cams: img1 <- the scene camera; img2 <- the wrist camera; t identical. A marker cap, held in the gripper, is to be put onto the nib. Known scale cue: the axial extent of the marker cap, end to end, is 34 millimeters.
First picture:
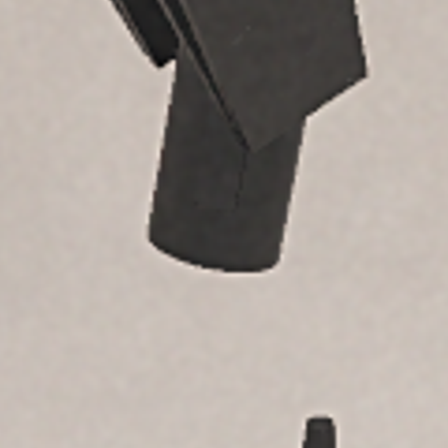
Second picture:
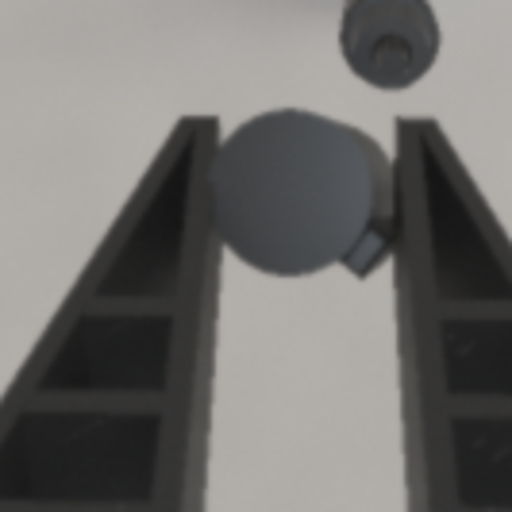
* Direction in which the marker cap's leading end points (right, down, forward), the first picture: [-0.23, 0.88, 0.43]
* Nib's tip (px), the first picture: [320, 423]
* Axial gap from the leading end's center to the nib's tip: 2.0 cm
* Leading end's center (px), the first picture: [212, 249]
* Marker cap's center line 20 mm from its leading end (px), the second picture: [308, 190]
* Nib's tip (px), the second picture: [392, 65]
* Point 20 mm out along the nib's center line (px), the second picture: [395, 90]
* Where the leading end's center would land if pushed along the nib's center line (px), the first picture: [206, 413]
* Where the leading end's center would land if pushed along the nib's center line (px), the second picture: [334, 153]
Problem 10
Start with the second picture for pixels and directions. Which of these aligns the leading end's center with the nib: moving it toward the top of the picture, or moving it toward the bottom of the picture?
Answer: Up
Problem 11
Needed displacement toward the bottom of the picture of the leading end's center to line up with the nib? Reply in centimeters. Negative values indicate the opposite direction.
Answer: -1.1
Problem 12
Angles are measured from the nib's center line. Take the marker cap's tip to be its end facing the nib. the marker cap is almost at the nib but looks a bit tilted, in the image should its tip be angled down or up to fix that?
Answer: its tip should be angled up.
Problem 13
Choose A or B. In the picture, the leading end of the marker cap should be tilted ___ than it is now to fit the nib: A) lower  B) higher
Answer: B
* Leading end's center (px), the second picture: [330, 189]
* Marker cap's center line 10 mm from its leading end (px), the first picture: [229, 159]
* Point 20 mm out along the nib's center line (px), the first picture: [331, 261]
